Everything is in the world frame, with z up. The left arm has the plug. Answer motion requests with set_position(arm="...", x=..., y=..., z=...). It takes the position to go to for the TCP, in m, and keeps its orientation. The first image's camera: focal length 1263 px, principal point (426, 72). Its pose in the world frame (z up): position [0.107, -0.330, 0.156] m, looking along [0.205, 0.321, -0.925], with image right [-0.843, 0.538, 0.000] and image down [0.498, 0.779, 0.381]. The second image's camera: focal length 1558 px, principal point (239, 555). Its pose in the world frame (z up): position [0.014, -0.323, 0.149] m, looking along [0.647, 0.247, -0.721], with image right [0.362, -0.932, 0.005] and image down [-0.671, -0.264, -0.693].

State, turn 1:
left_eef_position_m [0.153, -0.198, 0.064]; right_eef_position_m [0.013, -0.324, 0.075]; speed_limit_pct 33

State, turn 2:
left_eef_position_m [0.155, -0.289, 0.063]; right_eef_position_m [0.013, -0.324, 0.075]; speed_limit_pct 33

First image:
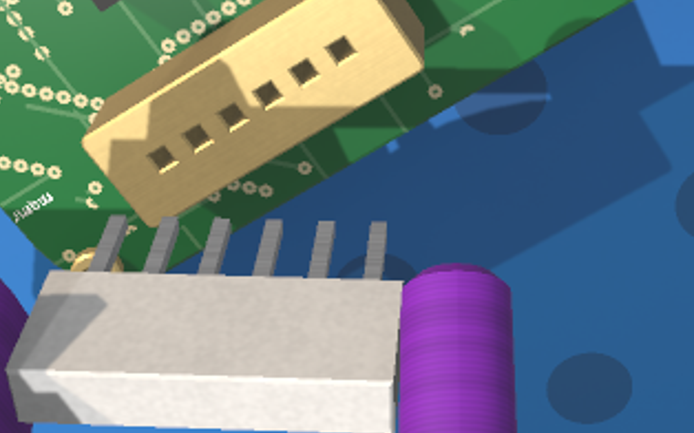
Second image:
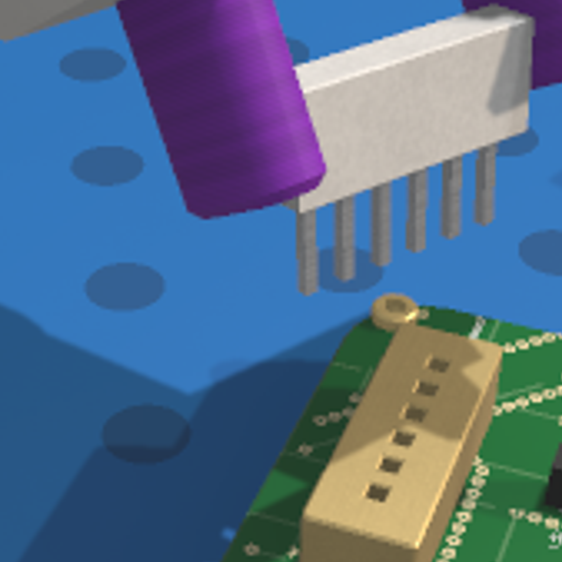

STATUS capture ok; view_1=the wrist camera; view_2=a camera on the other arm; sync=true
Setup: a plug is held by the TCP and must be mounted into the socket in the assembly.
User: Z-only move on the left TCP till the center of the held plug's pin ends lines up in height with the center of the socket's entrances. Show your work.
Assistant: Now at [0.155, -0.289, 0.063]
Move by [0.000, 0.000, -0.025]
x: 0.155 + 0.000 = 0.155
y: -0.289 + 0.000 = -0.289
z: 0.063 - 0.025 = 0.038
Final answer: set_position(arm="left", x=0.155, y=-0.289, z=0.038)
